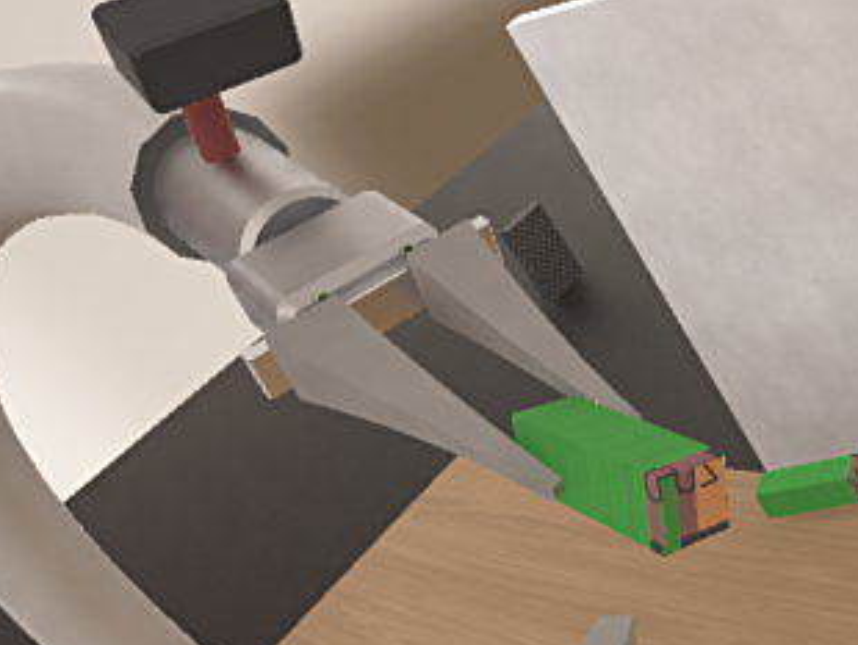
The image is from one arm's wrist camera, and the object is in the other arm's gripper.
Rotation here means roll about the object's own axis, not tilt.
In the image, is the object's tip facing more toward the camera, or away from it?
Toward
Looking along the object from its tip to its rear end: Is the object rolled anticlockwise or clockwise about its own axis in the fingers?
Clockwise
